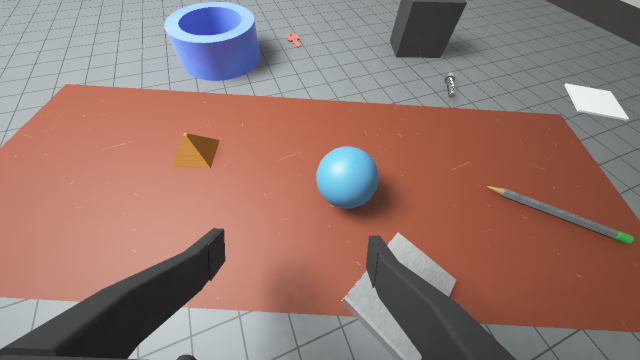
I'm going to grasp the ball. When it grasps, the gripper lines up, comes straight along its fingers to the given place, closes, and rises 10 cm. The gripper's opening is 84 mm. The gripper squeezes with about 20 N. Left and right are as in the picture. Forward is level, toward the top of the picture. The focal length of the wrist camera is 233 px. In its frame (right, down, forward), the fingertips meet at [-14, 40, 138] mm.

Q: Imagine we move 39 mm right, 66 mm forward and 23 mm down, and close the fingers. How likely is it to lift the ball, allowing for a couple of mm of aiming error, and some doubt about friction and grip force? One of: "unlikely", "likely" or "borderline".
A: likely

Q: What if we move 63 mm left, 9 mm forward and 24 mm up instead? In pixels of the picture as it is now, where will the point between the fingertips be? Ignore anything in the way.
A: [172, 216]

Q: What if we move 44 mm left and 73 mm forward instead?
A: [242, 150]
